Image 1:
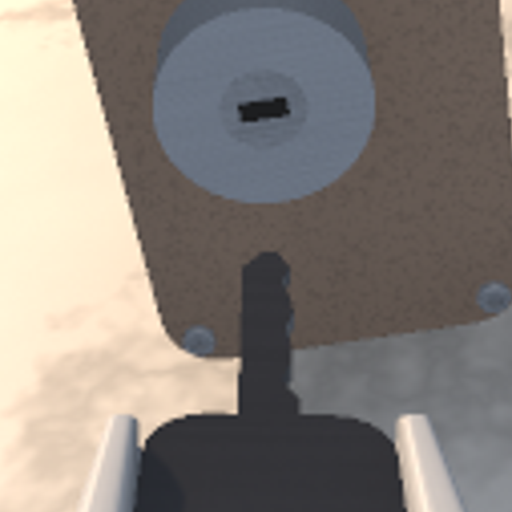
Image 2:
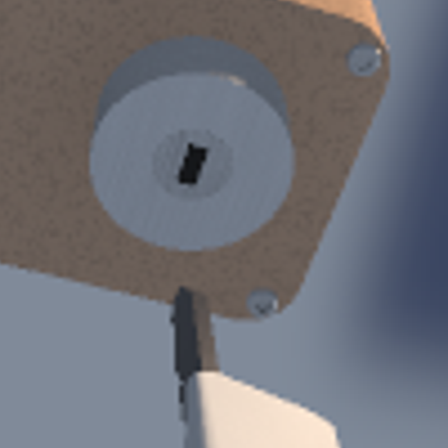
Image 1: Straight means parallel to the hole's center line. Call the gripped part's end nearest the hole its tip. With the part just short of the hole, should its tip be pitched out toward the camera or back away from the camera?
Out toward the camera

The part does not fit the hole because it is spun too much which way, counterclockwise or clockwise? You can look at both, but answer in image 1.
clockwise

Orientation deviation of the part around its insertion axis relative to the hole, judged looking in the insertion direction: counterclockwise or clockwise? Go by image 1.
clockwise

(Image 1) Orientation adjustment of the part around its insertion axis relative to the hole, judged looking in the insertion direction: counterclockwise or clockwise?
counterclockwise

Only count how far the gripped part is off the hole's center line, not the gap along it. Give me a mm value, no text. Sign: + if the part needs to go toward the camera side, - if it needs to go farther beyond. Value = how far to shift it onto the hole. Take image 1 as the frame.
1.0

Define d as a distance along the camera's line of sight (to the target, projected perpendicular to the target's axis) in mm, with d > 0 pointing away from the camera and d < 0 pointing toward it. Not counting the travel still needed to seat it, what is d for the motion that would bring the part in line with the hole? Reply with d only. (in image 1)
-1.0

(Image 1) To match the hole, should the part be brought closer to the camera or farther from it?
Closer
